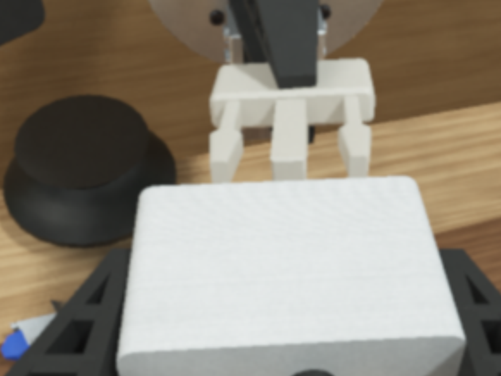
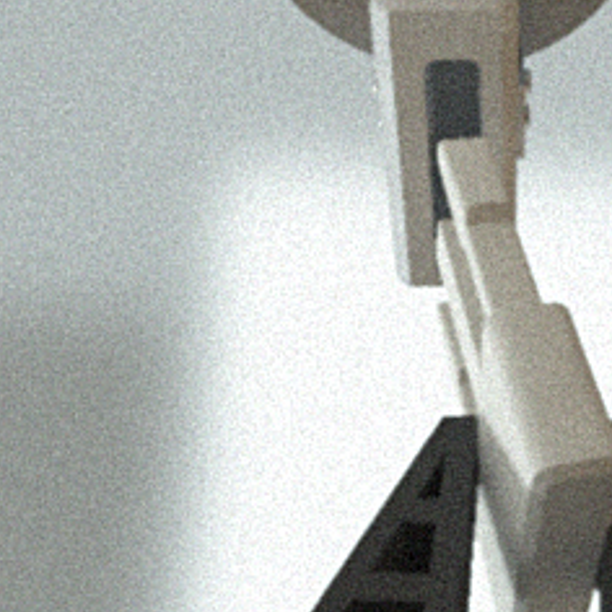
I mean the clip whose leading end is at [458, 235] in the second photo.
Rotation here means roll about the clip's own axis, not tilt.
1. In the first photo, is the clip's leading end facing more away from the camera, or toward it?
Toward
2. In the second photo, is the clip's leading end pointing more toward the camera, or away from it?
Away
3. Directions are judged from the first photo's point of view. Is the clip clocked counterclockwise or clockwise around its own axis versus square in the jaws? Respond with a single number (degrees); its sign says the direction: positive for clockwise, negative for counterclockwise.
-4
